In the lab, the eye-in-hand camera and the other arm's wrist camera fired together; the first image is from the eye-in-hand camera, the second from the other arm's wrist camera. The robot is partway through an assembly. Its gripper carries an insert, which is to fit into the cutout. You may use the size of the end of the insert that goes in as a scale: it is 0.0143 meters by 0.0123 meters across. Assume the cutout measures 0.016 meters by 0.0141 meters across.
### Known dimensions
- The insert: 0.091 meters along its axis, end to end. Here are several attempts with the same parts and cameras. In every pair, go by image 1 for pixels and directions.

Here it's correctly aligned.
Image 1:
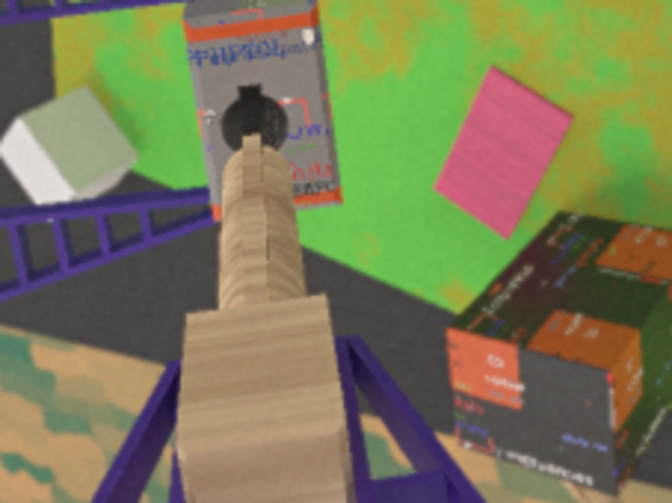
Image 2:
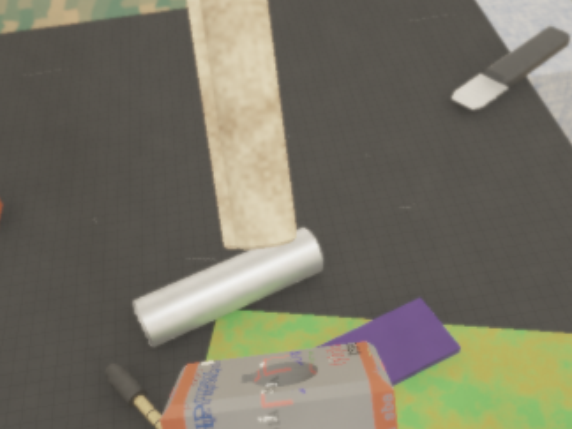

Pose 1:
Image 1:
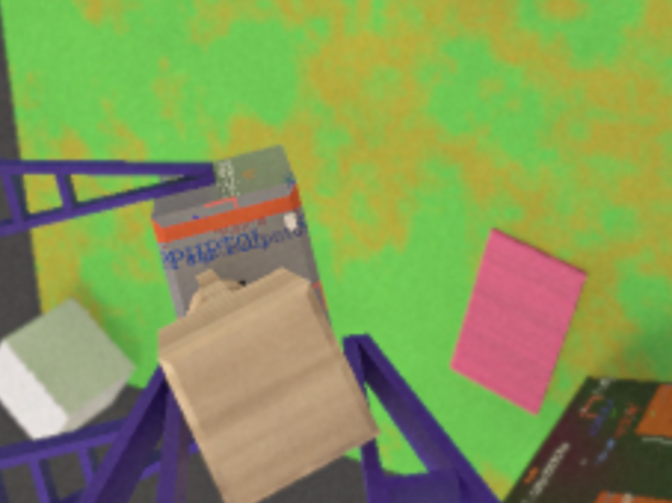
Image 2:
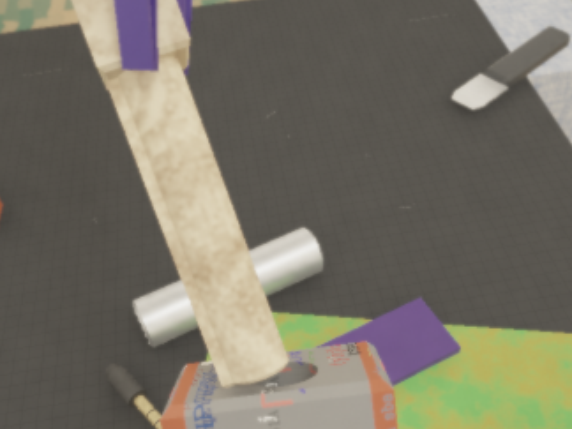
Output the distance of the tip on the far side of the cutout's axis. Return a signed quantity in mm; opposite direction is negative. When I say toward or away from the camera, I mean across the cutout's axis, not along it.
-3.9
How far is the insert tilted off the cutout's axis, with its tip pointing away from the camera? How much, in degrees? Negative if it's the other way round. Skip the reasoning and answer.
+13
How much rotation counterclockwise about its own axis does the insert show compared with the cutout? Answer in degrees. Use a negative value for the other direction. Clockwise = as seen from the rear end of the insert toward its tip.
+11
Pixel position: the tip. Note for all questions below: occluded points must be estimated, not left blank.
(222, 313)
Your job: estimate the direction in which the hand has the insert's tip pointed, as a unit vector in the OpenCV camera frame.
[-0.12, 0.14, 0.98]

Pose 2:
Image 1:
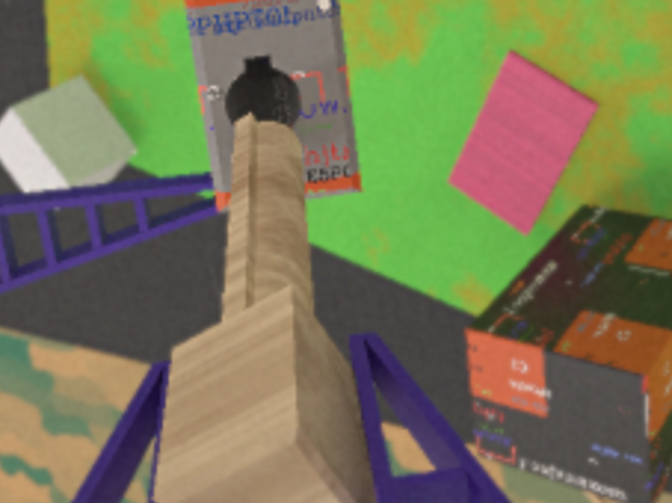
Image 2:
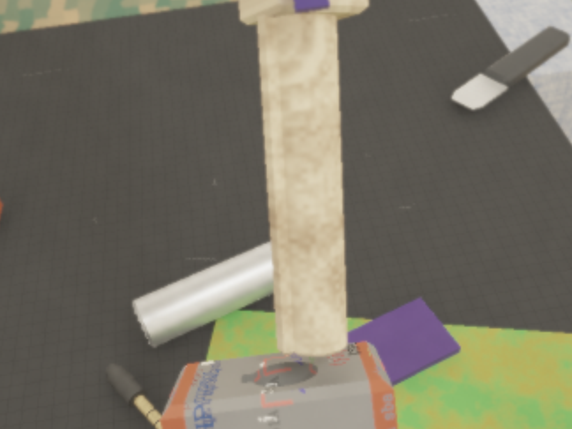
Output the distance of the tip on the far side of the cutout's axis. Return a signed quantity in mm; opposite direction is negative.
+7.4
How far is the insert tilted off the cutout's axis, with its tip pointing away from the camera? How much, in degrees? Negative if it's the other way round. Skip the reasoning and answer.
-4
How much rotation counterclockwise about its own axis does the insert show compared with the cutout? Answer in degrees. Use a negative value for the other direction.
+24
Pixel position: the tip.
(267, 150)
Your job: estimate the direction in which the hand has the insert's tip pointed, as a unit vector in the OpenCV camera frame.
[-0.03, -0.34, 0.94]

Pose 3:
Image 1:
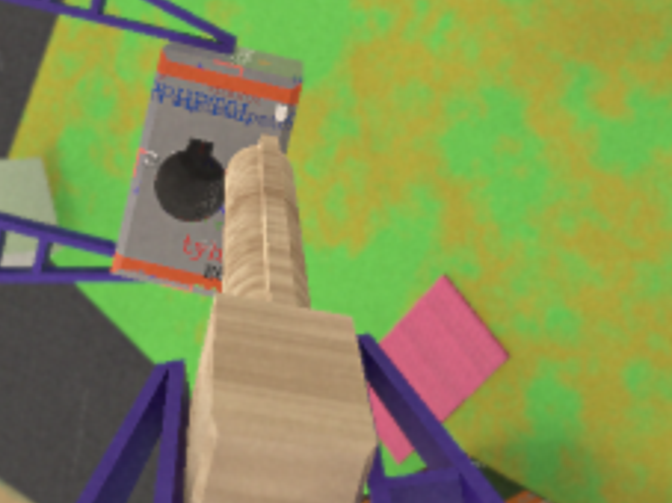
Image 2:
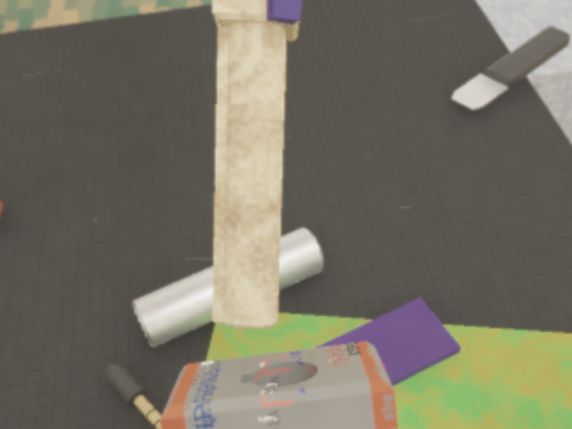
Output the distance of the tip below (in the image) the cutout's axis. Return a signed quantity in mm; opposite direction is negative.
-3.7
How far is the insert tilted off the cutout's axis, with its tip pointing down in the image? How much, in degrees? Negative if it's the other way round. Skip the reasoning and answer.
-10
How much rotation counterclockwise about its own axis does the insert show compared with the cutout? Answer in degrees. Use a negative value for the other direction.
+1
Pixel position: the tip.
(259, 175)
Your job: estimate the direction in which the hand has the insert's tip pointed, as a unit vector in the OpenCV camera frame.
[-0.05, -0.26, 0.96]

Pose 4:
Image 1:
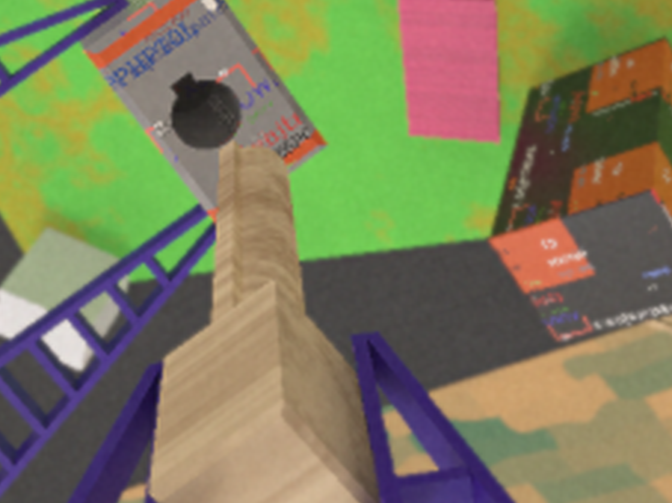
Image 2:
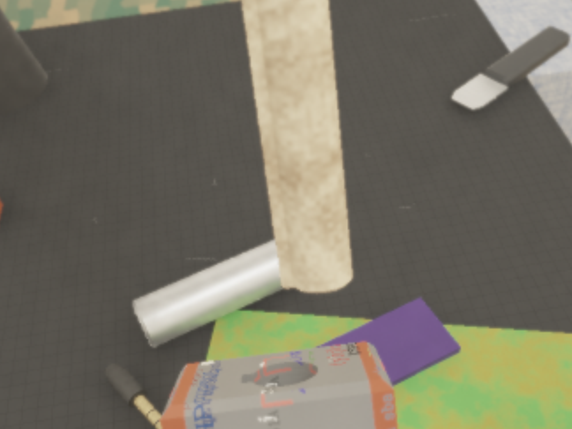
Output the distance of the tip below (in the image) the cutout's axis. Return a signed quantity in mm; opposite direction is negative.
+8.0
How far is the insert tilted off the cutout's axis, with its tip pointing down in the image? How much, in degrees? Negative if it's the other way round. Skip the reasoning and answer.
-7
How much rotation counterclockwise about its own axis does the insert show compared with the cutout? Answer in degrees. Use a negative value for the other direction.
+3
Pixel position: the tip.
(254, 176)
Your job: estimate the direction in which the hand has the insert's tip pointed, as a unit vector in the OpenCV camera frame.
[-0.05, -0.26, 0.96]

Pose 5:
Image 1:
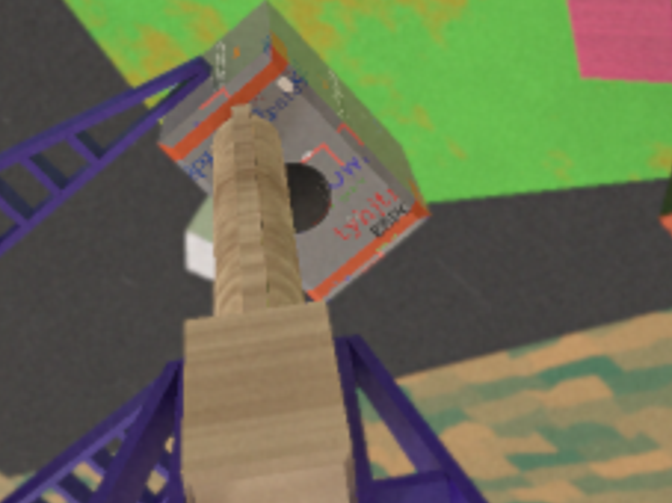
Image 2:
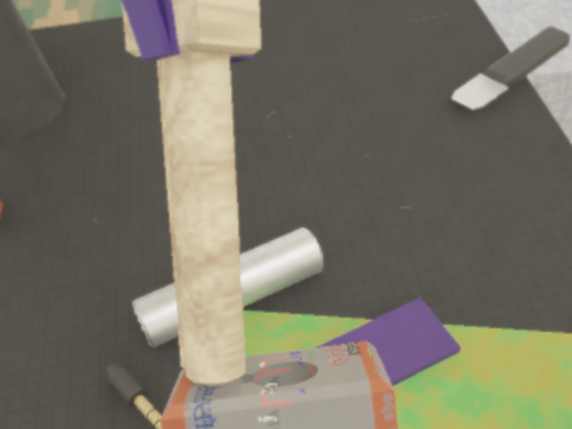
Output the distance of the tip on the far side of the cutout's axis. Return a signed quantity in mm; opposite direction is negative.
-11.7
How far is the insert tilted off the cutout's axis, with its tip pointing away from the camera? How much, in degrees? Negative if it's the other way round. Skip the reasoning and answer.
-6
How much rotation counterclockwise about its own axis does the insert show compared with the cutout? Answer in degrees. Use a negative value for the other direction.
-34
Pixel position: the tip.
(246, 144)
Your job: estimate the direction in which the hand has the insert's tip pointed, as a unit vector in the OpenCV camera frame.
[-0.08, -0.36, 0.93]
